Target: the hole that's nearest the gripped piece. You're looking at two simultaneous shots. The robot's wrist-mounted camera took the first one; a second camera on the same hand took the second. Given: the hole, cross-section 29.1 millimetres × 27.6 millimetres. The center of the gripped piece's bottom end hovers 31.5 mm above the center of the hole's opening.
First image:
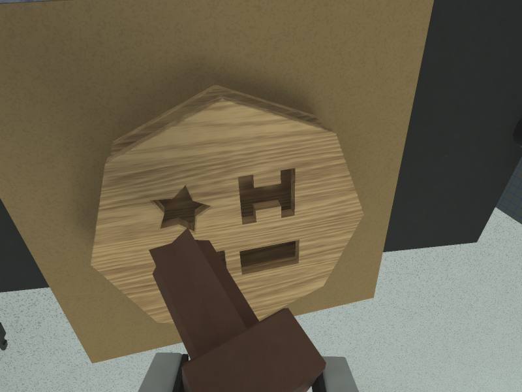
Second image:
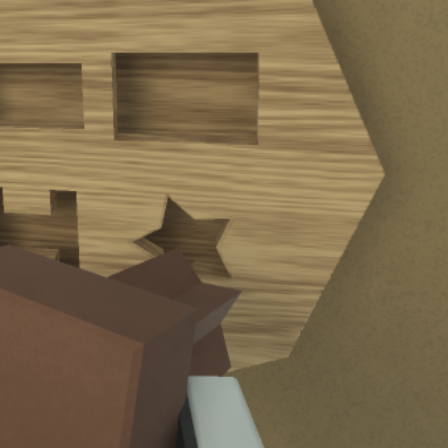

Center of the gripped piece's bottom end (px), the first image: x=178, y=252
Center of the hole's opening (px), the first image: x=180, y=211
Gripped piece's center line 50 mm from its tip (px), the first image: x=233, y=357
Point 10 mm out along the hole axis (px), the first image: x=181, y=223
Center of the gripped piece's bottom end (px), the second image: x=187, y=311
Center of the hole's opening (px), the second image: x=185, y=246
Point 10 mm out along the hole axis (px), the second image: x=183, y=264
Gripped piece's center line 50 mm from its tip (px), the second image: x=80, y=381
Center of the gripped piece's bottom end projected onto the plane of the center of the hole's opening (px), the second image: x=193, y=248
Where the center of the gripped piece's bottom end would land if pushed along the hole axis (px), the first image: x=176, y=211
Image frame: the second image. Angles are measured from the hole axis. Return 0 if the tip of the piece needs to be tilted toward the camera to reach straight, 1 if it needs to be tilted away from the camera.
0
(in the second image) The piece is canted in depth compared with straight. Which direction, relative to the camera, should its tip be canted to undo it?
Toward the camera
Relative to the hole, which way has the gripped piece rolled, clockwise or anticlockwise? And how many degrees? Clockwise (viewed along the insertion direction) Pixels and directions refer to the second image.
Clockwise, 5.6°
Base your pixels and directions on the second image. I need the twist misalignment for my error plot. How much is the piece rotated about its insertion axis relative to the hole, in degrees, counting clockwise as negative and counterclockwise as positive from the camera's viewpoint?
-5.6°
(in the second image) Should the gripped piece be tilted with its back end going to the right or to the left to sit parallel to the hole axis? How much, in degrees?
Right, 20.1°
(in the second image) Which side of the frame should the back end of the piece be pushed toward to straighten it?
Right
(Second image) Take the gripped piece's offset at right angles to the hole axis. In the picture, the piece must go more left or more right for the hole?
More left
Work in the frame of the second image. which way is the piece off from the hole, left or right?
right
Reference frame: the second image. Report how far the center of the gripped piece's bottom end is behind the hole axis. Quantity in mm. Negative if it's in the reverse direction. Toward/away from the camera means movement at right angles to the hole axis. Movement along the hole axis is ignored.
+0.2
